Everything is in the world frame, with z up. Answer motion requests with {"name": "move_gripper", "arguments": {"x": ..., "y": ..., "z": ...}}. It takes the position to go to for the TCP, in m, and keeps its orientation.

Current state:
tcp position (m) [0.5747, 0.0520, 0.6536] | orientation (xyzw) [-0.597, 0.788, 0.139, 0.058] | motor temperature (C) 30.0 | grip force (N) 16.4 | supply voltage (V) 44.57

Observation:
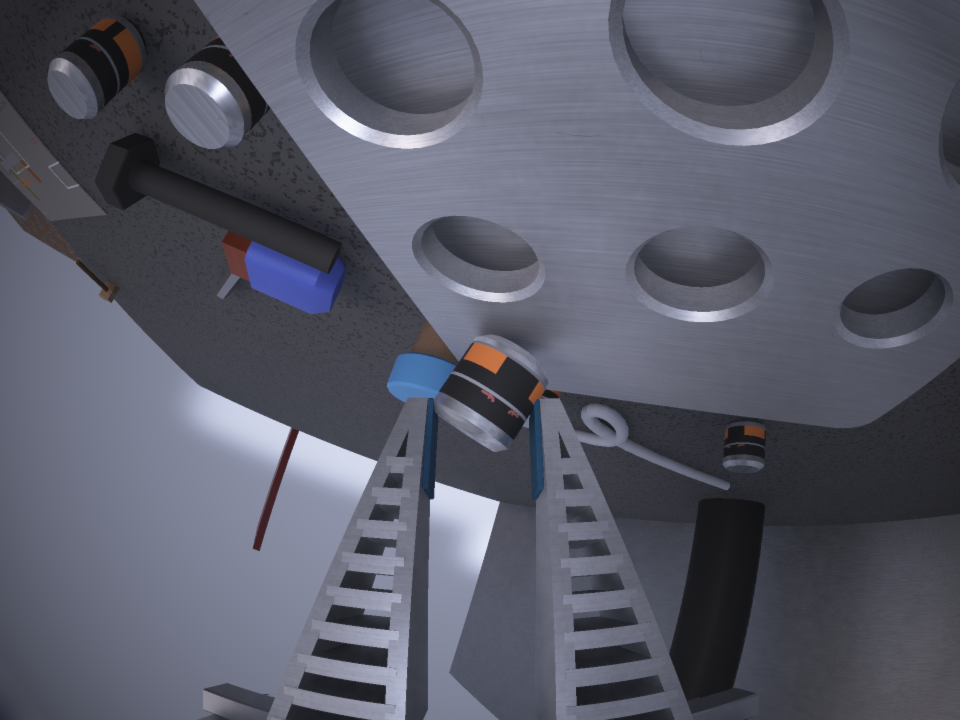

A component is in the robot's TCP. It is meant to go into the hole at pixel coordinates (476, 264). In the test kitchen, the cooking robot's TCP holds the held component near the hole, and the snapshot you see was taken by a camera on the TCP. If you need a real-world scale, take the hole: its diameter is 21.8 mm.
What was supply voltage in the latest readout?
44.57 V
